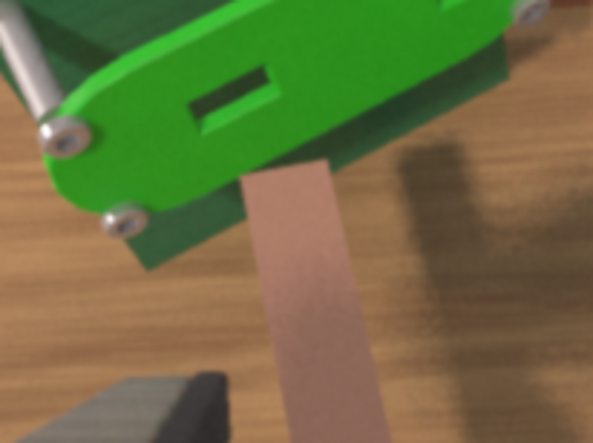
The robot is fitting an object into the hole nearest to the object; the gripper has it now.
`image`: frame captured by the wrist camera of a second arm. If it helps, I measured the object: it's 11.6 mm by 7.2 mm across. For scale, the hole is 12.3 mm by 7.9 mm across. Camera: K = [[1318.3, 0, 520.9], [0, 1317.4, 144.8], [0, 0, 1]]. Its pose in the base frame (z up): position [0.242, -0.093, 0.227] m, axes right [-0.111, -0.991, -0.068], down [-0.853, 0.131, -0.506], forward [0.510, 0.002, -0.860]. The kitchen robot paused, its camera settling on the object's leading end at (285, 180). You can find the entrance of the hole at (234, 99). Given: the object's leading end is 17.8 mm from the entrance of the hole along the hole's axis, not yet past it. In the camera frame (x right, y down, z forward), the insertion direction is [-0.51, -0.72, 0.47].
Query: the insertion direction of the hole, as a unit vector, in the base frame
[0.91, 0.41, 0.00]
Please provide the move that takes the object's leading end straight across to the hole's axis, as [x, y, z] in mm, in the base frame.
[-0.2, 0.4, -2.6]
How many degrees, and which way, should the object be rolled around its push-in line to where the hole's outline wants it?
9° counterclockwise.
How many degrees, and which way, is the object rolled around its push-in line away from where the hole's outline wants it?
9° clockwise.
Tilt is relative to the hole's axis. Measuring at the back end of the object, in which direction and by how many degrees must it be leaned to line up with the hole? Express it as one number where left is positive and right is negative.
-15°
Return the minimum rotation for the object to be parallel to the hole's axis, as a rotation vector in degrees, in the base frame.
[0, 0, 15]
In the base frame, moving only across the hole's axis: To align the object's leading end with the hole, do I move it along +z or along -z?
-z
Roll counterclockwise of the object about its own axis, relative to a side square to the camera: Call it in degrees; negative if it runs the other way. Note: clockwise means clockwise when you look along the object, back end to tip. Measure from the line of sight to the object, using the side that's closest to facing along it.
-2
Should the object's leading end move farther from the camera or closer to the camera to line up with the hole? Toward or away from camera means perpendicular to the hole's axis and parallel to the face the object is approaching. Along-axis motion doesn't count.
Farther
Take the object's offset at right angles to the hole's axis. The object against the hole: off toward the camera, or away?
toward the camera
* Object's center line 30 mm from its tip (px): (327, 380)
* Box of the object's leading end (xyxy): [239, 158, 328, 201]
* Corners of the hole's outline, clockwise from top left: (187, 104), (265, 64), (278, 94), (202, 133)
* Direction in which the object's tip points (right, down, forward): [-0.27, -0.82, 0.50]
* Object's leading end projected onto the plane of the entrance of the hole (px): (232, 88)
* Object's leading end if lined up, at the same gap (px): (286, 190)
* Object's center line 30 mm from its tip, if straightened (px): (386, 356)
